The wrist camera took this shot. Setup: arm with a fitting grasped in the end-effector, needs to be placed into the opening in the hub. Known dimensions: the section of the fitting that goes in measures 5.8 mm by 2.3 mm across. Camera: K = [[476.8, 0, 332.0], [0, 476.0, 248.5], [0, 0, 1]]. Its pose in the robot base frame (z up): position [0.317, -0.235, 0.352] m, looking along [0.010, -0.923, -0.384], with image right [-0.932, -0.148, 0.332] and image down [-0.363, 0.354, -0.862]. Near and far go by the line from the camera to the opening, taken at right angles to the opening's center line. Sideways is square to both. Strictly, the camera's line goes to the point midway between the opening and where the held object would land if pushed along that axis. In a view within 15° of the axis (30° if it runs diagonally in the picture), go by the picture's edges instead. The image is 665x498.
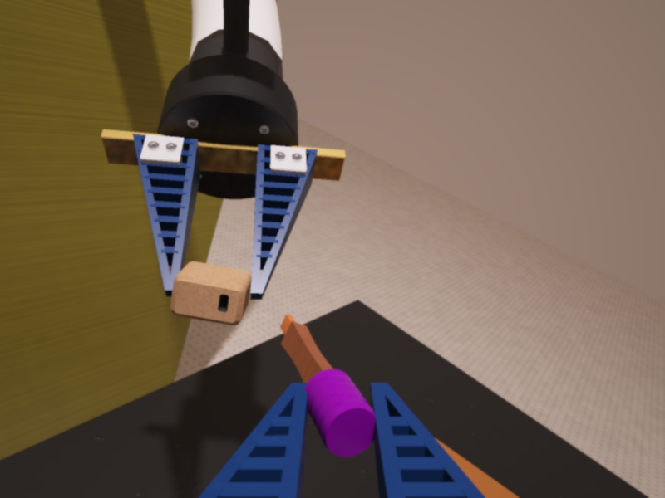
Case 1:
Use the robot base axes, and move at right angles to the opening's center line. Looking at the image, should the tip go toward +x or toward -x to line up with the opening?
+x
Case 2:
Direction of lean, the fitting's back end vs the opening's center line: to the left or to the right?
right
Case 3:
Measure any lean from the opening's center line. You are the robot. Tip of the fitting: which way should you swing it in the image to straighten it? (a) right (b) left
a
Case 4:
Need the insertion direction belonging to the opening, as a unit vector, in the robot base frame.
[0.11, -0.98, -0.16]
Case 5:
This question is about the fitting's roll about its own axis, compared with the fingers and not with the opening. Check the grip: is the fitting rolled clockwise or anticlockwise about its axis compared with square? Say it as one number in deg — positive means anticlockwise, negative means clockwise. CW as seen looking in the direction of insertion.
-28
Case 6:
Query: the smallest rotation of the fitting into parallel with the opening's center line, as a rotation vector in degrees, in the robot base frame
[-6, 2, -16]
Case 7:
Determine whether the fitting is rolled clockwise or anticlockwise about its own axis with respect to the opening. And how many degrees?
clockwise, 16°
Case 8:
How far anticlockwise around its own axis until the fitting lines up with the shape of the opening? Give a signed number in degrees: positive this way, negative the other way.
16
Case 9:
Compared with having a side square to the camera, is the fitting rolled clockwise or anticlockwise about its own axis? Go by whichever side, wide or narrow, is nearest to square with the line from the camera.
anticlockwise
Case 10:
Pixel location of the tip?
[285, 321]
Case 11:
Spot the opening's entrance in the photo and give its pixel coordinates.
[223, 303]
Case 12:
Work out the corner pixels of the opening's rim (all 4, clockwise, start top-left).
[220, 294], [228, 295], [226, 312], [218, 310]
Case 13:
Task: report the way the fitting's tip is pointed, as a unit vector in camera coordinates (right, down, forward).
[-0.32, -0.24, 0.92]
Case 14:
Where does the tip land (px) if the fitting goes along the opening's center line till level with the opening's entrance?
[286, 315]
